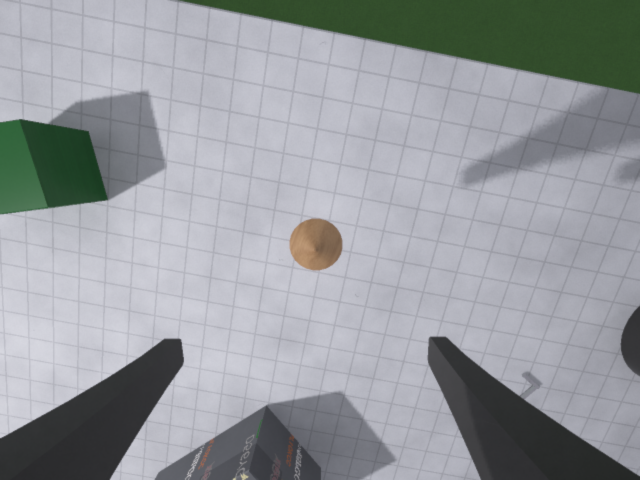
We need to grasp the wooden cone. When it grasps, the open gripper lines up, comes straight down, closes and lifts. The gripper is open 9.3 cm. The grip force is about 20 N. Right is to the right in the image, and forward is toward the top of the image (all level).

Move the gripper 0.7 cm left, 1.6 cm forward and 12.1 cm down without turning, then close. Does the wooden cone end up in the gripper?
No
